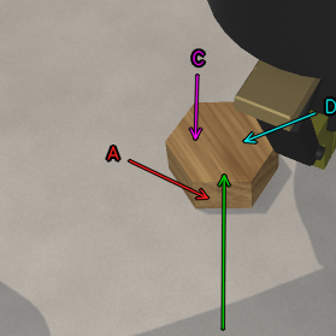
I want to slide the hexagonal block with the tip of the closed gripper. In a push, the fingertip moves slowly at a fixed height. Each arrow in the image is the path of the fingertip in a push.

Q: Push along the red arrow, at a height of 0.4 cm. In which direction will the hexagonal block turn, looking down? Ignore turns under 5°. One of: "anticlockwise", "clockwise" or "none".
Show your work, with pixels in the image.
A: The push goes from [129, 160] to [207, 198].
In the image, it goes mostly right.
The center of mass is at [223, 154]. Projected to the push's height, it's at [223, 161].
The push's line passes below the center of mass.
Pushing right, below the center of mass, turns it counterclockwise.
Answer: anticlockwise
